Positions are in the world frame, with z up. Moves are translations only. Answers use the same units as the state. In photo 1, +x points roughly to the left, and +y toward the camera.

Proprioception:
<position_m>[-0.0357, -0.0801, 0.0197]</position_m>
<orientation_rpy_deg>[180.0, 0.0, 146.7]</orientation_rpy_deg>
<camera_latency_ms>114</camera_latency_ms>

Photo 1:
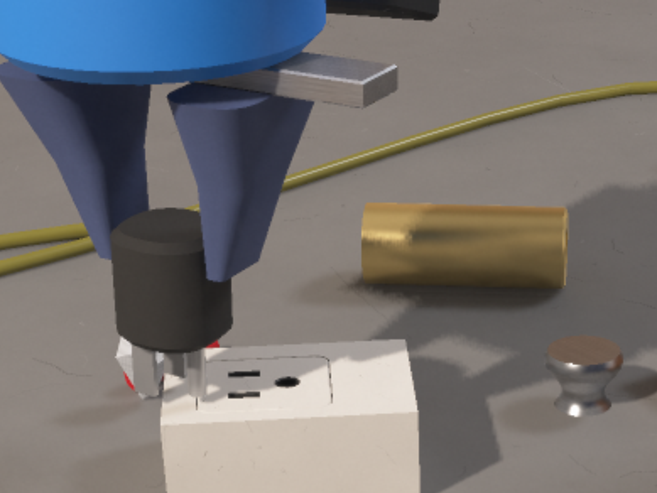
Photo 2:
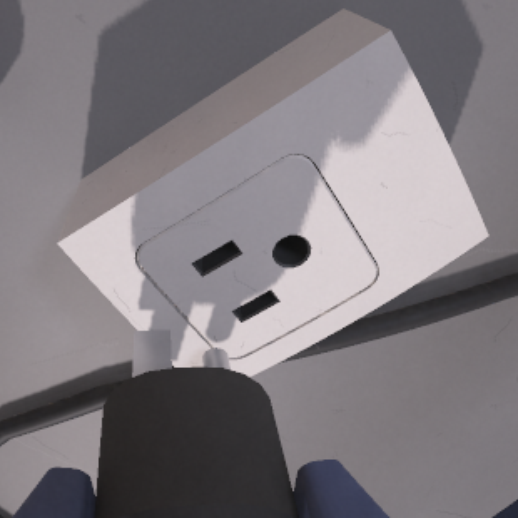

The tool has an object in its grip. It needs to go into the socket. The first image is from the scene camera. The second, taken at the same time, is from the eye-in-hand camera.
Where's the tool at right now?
[-0.0357, -0.0801, 0.0197]
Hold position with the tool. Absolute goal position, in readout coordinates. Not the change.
[-0.0357, -0.0801, 0.0197]
